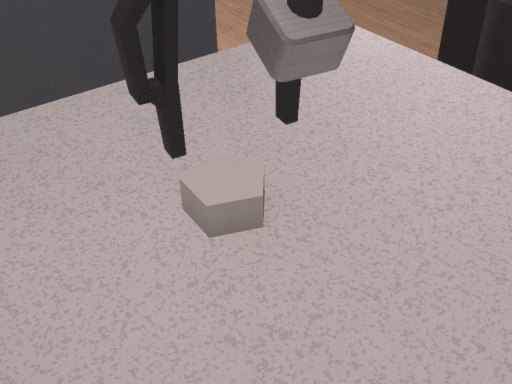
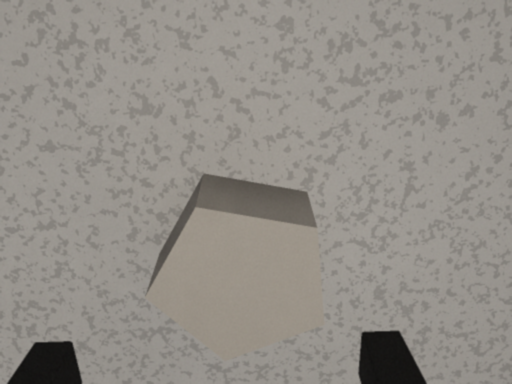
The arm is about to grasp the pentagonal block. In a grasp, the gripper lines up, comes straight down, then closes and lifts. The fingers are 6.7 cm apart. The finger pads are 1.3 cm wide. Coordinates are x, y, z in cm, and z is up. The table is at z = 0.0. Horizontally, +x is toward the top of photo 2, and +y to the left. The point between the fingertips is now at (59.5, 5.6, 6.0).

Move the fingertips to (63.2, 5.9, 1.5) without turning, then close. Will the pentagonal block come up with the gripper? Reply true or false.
false

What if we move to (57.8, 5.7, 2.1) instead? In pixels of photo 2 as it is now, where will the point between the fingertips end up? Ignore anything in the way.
(225, 310)

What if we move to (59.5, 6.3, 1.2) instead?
(205, 252)
